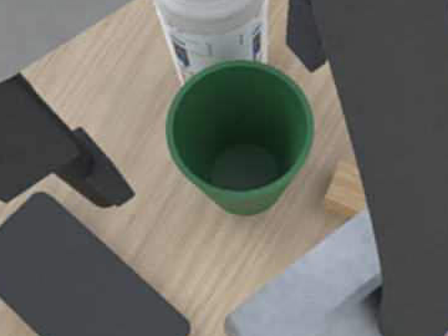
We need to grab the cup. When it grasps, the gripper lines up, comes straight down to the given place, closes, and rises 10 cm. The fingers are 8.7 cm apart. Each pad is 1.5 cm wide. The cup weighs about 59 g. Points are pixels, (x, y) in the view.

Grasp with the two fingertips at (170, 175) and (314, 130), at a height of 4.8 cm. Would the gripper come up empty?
No
